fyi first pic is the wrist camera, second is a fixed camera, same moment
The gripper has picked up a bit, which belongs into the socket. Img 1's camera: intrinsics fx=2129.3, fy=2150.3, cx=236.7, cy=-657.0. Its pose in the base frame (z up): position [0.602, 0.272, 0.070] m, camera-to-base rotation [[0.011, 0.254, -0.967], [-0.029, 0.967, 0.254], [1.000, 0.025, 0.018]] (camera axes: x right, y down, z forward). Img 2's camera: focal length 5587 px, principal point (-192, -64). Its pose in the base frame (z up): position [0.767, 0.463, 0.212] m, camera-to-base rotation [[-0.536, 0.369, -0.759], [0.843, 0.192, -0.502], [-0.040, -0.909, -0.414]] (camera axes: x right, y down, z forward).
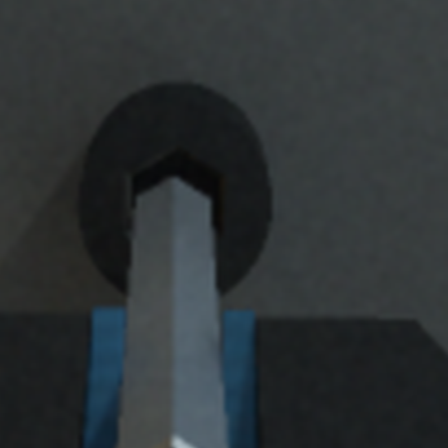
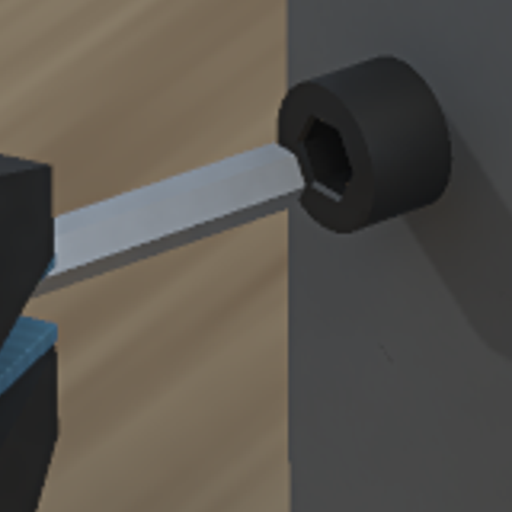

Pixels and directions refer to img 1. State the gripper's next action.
It's lined up and straight, so slide it straight in.
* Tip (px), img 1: (172, 220)
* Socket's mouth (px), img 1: (175, 205)
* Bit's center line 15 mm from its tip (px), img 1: (172, 319)
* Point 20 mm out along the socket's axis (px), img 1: (171, 331)
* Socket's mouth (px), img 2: (324, 158)
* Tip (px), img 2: (287, 173)
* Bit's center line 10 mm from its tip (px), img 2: (142, 223)
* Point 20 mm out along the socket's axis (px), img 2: (31, 260)
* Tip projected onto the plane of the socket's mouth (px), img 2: (325, 160)
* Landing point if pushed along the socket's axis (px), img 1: (172, 206)
